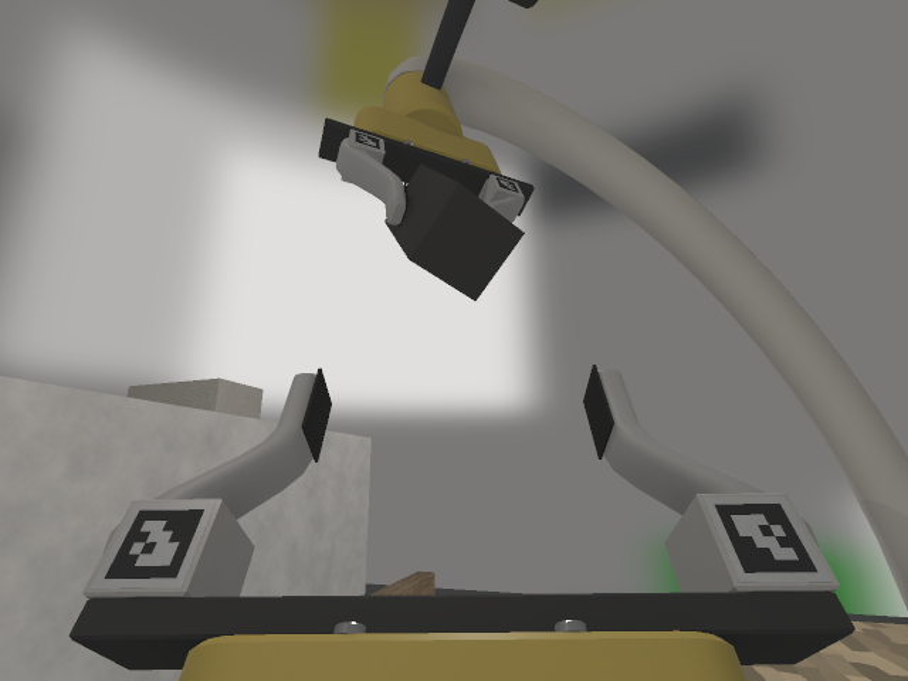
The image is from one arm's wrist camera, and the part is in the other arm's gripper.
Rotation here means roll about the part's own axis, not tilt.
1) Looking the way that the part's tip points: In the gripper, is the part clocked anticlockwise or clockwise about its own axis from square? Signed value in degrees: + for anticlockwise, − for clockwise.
19
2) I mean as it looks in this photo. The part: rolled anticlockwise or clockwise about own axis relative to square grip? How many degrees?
clockwise, 19 degrees
